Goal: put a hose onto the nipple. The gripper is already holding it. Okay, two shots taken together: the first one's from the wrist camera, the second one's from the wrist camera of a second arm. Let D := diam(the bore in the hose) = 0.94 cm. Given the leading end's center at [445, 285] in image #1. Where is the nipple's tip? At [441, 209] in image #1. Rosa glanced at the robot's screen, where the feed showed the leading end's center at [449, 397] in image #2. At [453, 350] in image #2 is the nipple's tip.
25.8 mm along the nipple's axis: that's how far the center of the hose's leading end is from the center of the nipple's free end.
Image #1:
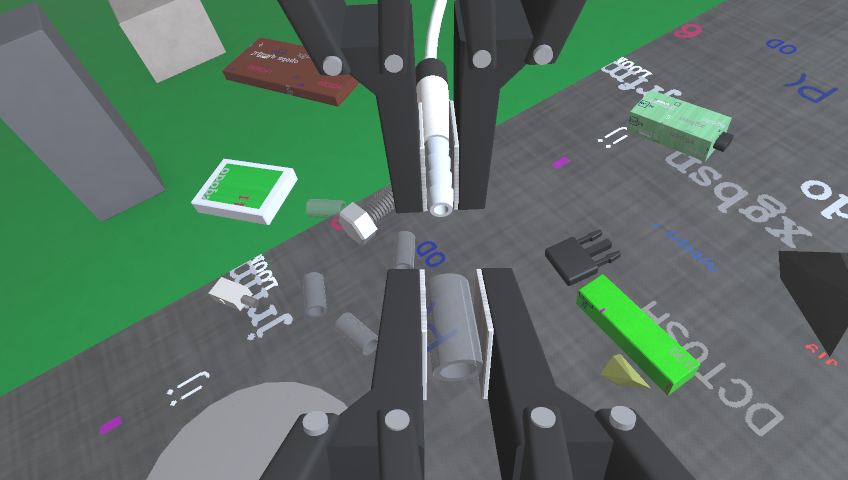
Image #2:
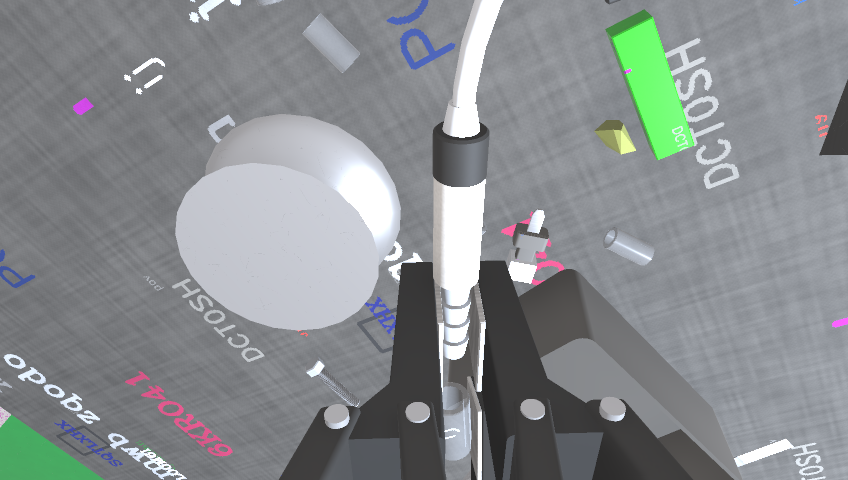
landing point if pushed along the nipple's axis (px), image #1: [440, 215]
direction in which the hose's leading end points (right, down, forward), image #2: [-0.08, -0.80, -0.59]
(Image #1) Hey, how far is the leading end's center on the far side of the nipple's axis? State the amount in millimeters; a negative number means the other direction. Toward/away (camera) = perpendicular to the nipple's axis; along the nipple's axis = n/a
2.7
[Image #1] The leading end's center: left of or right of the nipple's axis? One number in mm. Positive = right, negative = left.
-0.5
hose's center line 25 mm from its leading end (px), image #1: [458, 368]
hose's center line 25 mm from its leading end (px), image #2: [452, 442]
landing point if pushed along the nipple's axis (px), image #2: [451, 343]
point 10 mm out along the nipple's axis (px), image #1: [443, 235]
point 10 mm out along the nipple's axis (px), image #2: [452, 372]
